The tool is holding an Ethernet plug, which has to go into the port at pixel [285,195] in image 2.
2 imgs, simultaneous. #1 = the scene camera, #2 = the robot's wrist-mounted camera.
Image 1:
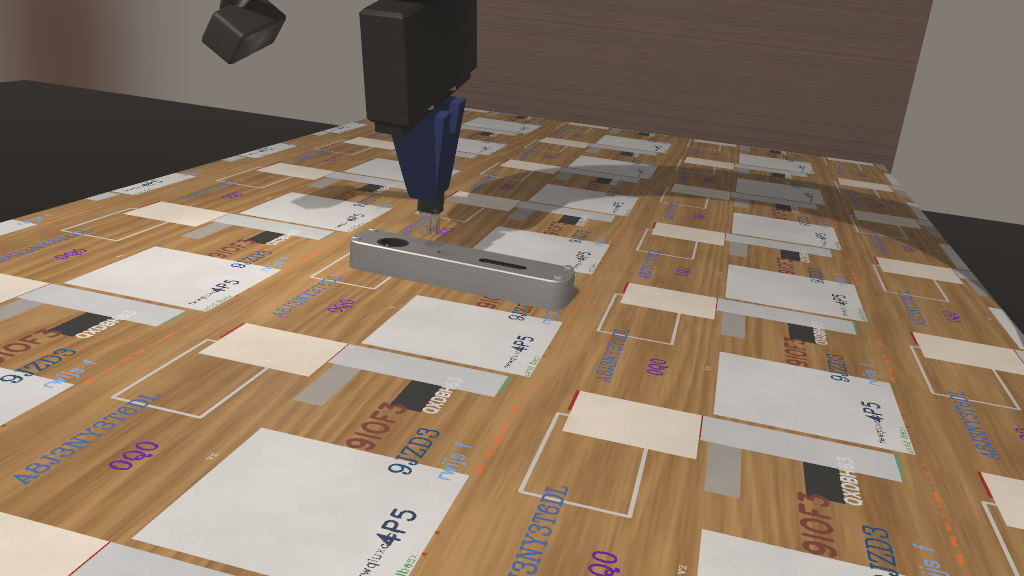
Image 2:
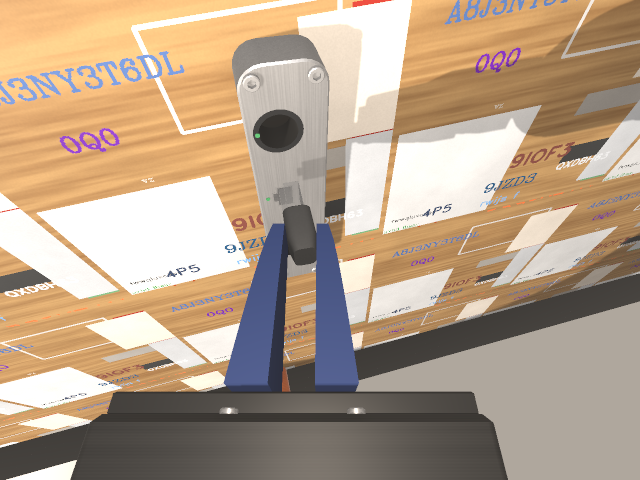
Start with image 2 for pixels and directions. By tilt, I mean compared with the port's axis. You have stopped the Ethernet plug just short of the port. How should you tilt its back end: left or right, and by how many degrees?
Right, 2.5°
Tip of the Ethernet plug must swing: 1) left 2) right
1
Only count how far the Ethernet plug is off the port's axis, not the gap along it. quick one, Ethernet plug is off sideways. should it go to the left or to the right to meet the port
to the left
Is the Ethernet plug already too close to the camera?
Yes
